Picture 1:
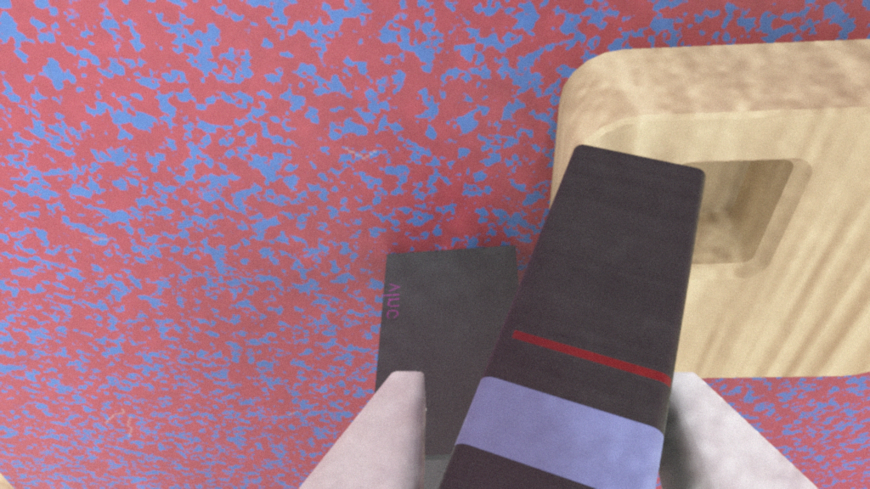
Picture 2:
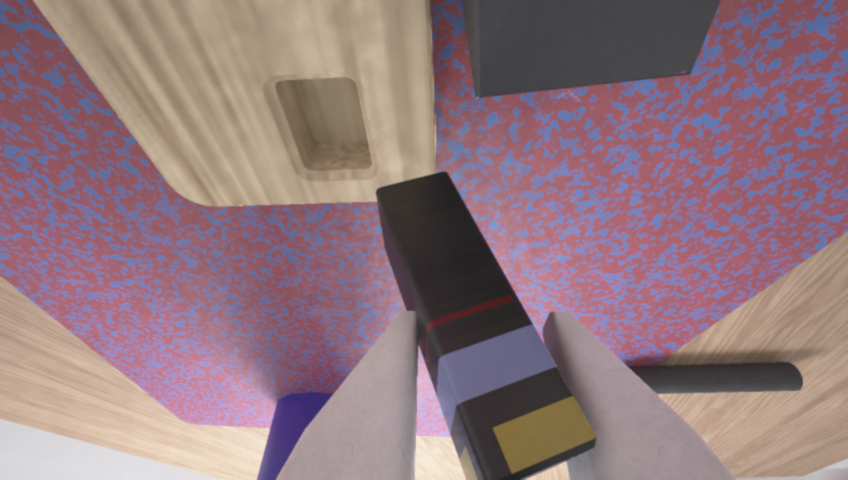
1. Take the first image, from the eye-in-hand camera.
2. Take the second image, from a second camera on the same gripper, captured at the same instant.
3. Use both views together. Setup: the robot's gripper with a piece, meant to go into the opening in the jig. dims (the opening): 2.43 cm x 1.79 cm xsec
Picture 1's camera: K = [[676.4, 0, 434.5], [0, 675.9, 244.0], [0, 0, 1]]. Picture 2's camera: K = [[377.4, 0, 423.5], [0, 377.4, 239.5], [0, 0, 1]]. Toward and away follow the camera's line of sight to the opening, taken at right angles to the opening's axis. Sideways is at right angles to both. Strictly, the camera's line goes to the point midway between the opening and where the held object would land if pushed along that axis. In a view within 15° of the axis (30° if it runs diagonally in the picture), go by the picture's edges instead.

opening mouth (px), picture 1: (720, 225)
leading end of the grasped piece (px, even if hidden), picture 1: (624, 219)
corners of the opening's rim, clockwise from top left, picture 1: (680, 171), (801, 167), (754, 271), (651, 273)
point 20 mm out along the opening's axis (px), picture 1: (757, 326)
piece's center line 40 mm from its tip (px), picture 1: (552, 475)
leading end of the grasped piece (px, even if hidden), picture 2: (413, 211)
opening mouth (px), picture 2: (326, 133)
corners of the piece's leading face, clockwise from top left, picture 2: (378, 187), (443, 171), (440, 231), (387, 246)
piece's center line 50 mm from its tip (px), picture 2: (509, 429)
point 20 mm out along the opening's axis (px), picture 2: (307, 191)
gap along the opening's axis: 12.0 mm
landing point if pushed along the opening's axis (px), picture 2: (414, 179)
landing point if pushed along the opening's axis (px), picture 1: (610, 161)

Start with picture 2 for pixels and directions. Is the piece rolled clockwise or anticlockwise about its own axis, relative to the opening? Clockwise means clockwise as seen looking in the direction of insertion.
clockwise

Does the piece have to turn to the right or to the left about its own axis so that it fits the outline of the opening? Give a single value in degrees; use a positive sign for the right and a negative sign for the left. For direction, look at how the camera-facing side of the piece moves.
-2.0

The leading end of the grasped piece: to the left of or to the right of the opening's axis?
right

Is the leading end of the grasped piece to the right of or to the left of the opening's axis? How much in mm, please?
right, 23.0 mm

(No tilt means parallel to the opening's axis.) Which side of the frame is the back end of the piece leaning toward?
Right

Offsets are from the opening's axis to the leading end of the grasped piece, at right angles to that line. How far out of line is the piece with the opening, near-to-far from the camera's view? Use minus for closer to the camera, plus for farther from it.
+8.1 mm

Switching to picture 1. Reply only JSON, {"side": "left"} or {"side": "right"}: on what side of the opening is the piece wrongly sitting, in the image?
{"side": "left"}
